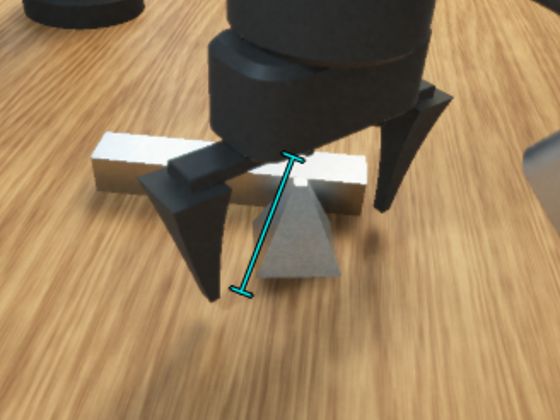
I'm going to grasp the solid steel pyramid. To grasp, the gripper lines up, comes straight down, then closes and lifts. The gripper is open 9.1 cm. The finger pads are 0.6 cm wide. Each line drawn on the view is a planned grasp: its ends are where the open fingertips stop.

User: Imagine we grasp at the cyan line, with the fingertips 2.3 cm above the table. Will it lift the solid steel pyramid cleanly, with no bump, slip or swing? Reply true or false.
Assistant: false
